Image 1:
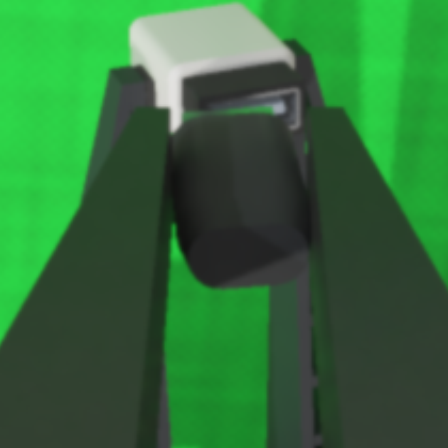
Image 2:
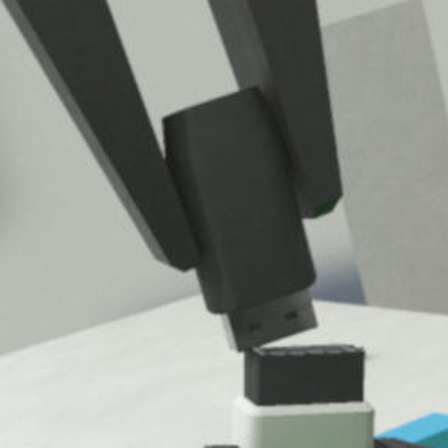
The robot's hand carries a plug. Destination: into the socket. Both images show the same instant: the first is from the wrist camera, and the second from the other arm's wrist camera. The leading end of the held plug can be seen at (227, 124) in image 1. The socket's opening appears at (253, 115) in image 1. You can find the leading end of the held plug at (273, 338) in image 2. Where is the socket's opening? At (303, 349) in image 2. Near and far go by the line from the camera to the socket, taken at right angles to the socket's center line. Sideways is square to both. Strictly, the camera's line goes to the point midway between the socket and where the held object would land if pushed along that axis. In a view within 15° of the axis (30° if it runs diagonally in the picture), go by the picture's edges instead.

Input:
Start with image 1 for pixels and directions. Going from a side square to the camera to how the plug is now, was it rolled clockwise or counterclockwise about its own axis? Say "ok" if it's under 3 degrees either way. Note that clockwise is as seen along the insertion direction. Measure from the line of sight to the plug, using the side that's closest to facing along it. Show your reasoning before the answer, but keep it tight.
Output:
Across its leading end, its midline runs from (182, 127) to (272, 121)
Square to the camera, that would run from (182, 131) to (272, 117)
So it's rolled about 5° clockwise
Answer: Clockwise
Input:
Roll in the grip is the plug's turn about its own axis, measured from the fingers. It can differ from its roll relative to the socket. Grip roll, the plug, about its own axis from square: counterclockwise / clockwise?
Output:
Counterclockwise
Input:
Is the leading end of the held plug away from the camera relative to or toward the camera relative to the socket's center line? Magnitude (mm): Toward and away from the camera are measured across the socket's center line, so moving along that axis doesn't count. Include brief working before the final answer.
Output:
Image 1: leading end at (227, 124), socket at (253, 115)
Image 2: leading end at (273, 338), socket at (303, 349)
Let g be the gap along the axis, d the offset away from image 1's camera, and s the offset to the right in image 1
s ≈ -3.3 mm
In image 1 it looks -1.4 mm out along the axis: 0.53 g + 0.85 d + 0.01 s = -1.4
In image 2 it looks 1.5 mm out along the axis: 0.99 g - 0.09 d + 0.13 s = 1.5
Solving: g = 1.7 mm, d = -2.7 mm
Answer: Toward, 2.7 mm
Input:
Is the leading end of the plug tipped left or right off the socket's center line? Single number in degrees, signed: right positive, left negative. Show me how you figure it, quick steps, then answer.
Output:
Leading end at (227, 124)
30 mm back along its center line: (246, 241)
If it were straight, that would be at (317, 232)
The difference has a component of 59.6 px left
At about 8.91 px/mm, that's 59.6 / 8.91 = 6.7 mm
Its tail end leans asin(6.7 / 30) = 13° that way, so its leading end points right
Answer: 13
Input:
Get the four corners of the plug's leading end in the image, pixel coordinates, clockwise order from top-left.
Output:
(180, 111), (272, 105), (273, 136), (183, 143)
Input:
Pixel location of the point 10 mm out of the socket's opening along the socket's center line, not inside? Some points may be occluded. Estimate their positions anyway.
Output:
(281, 147)
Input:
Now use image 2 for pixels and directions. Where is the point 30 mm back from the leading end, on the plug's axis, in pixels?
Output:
(216, 128)
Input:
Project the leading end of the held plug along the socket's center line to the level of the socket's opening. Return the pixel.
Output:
(273, 350)
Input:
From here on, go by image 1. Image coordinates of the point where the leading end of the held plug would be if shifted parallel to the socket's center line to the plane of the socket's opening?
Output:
(223, 119)
